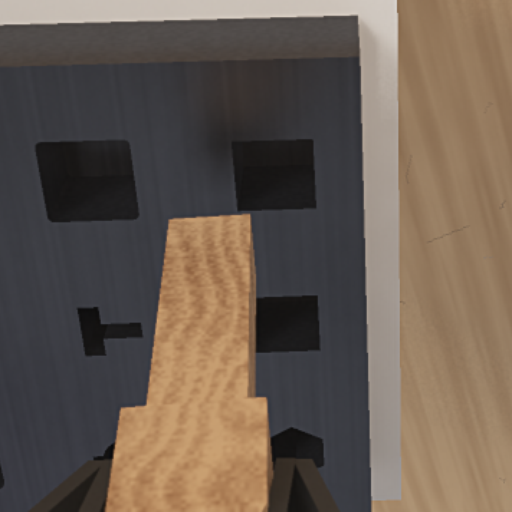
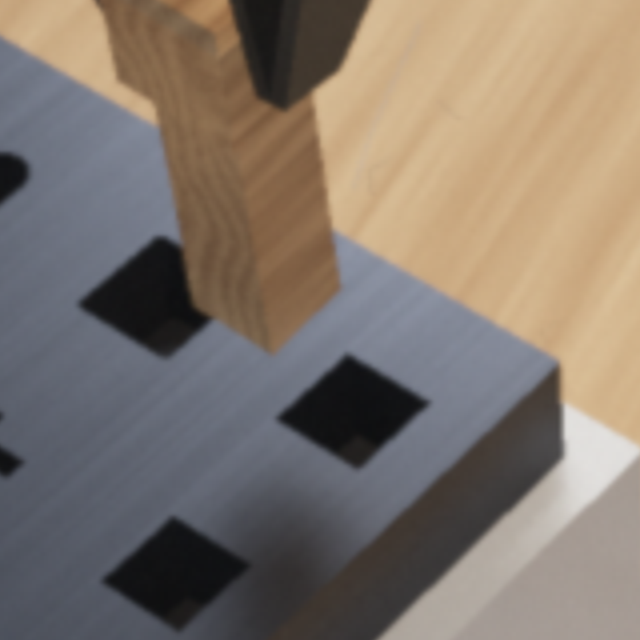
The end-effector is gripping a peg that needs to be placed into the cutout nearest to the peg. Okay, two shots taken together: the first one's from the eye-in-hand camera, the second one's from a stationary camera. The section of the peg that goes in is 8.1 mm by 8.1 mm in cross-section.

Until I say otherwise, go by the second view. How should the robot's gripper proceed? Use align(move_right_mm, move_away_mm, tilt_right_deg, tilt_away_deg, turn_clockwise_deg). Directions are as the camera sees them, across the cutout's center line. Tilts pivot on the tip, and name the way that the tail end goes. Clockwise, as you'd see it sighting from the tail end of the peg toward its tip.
align(5.5, -2.9, 1, 5, 0)
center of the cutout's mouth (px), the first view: (274, 175)
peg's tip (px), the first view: (213, 246)
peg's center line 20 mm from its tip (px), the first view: (205, 385)
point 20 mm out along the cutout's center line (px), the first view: (264, 278)
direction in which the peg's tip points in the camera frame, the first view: [-0.10, -0.52, 0.85]
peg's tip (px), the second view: (268, 299)
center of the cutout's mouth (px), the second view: (352, 410)
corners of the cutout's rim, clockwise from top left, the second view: (273, 419), (347, 352), (432, 402), (358, 471)
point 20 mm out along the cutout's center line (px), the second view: (333, 239)
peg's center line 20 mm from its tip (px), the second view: (240, 136)
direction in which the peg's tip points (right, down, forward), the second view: [-0.02, 0.61, 0.79]
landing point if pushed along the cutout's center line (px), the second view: (281, 392)
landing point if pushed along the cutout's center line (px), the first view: (223, 192)
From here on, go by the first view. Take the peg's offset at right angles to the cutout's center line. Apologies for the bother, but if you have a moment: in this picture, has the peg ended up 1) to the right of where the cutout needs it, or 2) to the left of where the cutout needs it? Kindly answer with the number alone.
2
